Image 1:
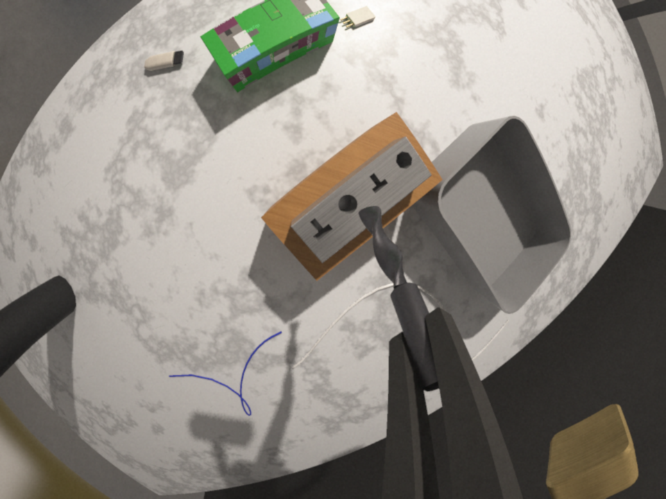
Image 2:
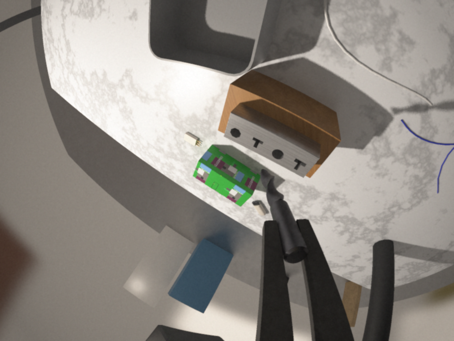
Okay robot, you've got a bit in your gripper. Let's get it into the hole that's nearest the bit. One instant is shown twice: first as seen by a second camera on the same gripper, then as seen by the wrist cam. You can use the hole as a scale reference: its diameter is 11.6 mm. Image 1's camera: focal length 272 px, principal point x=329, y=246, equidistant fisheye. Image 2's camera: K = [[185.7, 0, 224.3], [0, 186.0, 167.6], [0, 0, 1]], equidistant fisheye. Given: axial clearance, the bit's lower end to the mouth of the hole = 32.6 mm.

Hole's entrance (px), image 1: x=347, y=204
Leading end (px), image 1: x=369, y=210
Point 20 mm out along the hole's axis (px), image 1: x=354, y=208
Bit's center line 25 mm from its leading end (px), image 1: x=385, y=247
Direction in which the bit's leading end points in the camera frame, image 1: [-0.18, -0.71, 0.68]
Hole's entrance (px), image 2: x=277, y=154
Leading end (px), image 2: x=265, y=173
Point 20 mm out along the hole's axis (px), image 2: x=272, y=168
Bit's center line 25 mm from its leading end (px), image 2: x=271, y=188
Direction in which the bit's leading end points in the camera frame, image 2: [0.04, -0.38, 0.93]
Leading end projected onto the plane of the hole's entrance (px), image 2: x=275, y=150
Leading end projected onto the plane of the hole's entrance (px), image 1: x=355, y=203

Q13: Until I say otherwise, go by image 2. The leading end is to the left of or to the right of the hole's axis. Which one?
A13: Left

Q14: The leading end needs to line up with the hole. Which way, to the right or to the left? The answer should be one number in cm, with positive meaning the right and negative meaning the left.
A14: 0.35

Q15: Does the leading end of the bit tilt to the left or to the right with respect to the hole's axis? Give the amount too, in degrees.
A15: 18° left

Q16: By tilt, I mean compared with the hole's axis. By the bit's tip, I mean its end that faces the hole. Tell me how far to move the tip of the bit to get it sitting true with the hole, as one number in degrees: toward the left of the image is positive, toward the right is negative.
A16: -18°

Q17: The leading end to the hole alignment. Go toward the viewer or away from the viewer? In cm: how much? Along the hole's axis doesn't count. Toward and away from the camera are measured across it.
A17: 0.31 cm away

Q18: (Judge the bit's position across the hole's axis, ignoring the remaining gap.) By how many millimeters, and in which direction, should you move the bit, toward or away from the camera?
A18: 3.1 mm away from the camera

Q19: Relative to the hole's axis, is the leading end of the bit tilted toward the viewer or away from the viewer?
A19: Away

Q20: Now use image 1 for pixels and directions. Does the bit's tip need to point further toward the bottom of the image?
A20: Yes

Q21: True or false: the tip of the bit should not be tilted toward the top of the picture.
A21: True
